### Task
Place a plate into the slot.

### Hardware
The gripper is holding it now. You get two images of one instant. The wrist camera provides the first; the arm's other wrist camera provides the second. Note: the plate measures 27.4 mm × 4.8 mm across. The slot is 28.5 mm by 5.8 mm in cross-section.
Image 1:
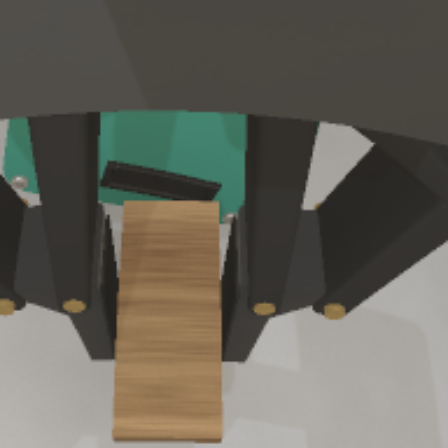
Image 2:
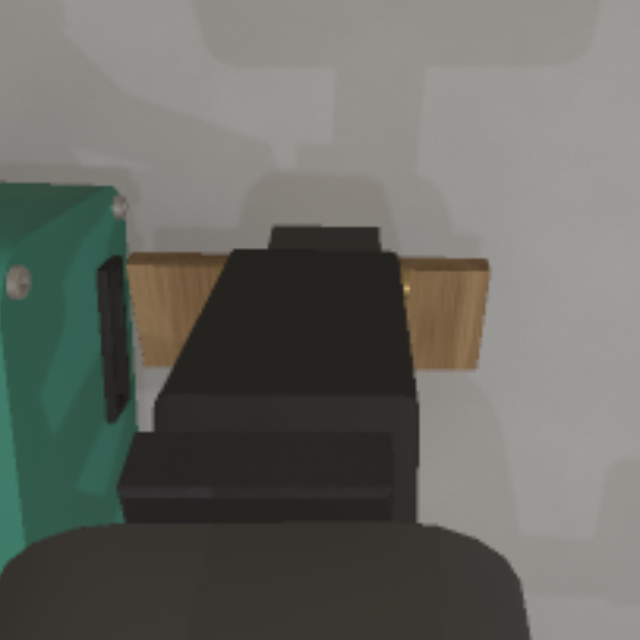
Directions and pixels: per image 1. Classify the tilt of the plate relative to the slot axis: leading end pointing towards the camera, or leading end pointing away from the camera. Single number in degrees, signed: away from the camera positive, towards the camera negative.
0
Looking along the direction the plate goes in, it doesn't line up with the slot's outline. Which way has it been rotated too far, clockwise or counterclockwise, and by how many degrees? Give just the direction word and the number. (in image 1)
counterclockwise 17
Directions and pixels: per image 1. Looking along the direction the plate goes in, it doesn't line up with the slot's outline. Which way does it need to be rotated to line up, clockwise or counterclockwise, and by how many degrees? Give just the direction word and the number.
clockwise 17
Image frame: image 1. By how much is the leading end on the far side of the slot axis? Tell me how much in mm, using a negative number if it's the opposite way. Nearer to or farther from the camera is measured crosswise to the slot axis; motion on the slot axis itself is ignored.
5.1
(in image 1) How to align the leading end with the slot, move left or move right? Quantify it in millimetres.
3.4 mm left
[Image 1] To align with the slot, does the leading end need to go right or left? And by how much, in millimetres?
3.4 mm left
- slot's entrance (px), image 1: [160, 186]
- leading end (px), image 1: [171, 204]
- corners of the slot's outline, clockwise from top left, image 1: [114, 172], [210, 191], [203, 202], [109, 184]
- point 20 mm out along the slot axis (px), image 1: [157, 240]
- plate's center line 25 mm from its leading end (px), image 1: [169, 273]
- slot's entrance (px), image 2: [119, 339]
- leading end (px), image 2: [137, 311]
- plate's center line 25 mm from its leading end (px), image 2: [257, 313]
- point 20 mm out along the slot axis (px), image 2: [217, 341]
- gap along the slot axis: 2.9 mm
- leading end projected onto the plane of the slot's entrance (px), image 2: [124, 311]
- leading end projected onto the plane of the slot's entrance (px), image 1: [171, 197]
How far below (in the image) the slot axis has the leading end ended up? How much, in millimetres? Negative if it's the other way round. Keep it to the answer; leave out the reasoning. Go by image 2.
-5.8
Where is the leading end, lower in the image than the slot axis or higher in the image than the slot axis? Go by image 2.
higher
